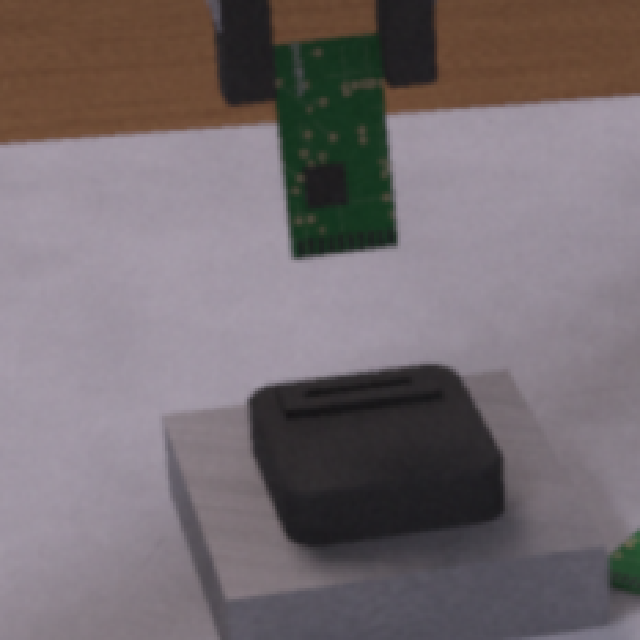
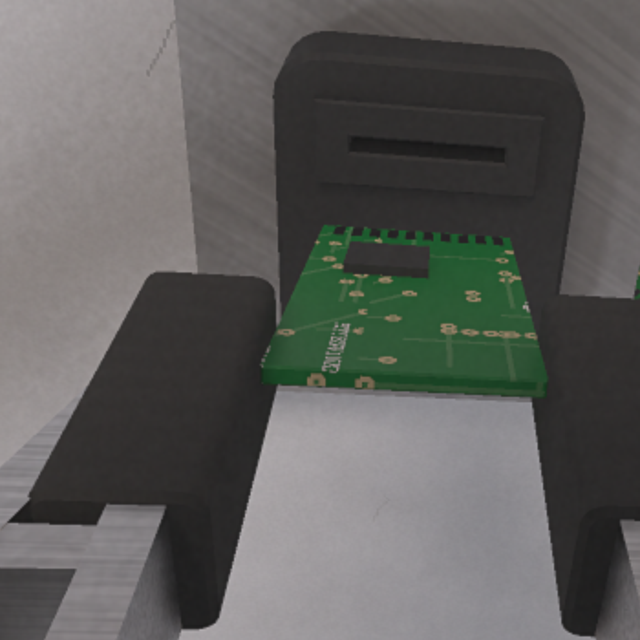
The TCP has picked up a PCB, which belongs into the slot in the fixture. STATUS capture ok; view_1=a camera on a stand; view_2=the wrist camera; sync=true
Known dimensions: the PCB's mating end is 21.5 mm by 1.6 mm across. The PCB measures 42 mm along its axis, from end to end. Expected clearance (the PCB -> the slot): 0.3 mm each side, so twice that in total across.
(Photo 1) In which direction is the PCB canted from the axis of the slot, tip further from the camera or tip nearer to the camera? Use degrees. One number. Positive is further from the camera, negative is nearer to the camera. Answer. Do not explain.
-11

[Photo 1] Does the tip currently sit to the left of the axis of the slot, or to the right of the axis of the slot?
left

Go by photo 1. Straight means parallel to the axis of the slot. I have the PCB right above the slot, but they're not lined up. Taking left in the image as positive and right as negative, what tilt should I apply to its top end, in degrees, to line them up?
-2°

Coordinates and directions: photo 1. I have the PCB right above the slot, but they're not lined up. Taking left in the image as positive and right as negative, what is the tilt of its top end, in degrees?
2°
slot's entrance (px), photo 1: [358, 387]
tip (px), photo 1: [345, 252]
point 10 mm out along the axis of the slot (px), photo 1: [356, 342]
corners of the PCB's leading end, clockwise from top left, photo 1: [291, 259], [397, 245], [399, 246], [292, 260]
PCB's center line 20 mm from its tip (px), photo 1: [335, 153]
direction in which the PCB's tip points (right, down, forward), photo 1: [0.08, 0.93, 0.37]
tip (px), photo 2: [417, 237]
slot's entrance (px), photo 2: [428, 151]
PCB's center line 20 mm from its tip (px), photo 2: [413, 290]
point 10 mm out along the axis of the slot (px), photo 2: [427, 178]
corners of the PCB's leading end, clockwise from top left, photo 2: [324, 224], [509, 237], [508, 250], [323, 238]
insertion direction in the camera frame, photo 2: [-0.07, -0.54, 0.84]
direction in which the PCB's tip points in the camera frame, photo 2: [-0.08, -0.37, 0.93]
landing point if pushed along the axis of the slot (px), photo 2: [421, 146]
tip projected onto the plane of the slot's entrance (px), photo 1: [353, 386]

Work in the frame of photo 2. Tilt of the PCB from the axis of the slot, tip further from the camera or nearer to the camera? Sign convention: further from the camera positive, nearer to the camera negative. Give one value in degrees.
11

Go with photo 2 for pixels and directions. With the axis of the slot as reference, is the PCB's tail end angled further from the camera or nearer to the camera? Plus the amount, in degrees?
11° nearer
